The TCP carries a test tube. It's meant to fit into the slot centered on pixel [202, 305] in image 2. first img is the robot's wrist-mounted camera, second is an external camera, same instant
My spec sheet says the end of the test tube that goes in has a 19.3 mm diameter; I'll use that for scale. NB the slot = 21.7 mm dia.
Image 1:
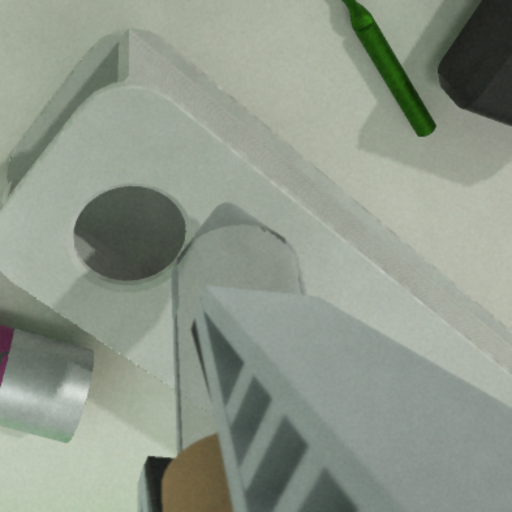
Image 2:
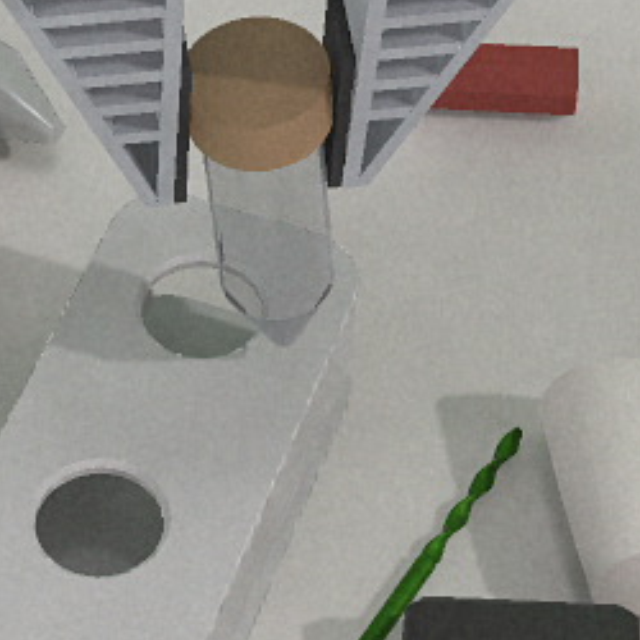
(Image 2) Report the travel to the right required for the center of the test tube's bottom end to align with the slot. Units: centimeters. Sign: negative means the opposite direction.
-1.44
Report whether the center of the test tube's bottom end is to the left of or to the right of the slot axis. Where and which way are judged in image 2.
right
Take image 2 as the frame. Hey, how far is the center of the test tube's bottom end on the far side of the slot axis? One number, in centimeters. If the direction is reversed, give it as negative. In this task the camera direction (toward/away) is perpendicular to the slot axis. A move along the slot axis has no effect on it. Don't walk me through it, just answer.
-1.20
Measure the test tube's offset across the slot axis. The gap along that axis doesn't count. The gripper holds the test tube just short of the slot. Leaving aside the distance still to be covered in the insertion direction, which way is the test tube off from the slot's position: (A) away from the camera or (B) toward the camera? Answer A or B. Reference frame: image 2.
B
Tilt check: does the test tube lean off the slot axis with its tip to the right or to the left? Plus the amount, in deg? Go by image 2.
right, 5°
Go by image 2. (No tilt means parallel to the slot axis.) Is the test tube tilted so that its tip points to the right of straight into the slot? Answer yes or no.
yes
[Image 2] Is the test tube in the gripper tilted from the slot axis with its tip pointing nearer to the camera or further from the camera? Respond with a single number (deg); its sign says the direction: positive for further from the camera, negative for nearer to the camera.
1
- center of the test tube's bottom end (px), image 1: (226, 214)
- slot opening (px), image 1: (128, 240)
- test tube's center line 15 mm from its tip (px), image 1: (232, 267)
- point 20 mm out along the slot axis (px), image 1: (128, 299)
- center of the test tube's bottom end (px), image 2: (284, 335)
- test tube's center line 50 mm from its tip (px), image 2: (263, 148)
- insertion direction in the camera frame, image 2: [0.00, 0.68, 0.73]
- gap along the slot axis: 0.76 cm
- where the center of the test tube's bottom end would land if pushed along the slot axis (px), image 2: (282, 362)
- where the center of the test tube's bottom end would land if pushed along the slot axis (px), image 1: (222, 194)
